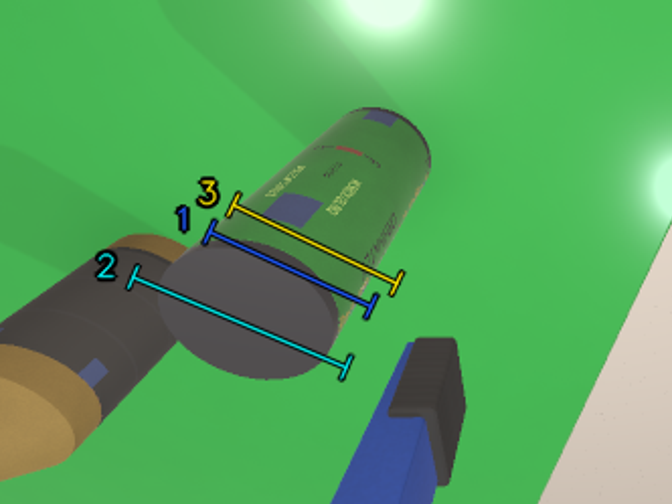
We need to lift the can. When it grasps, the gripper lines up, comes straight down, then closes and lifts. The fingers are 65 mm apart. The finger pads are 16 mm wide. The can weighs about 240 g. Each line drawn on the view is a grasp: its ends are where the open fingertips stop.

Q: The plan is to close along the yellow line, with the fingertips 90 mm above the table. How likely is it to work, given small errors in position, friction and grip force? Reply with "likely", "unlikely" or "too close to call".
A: likely
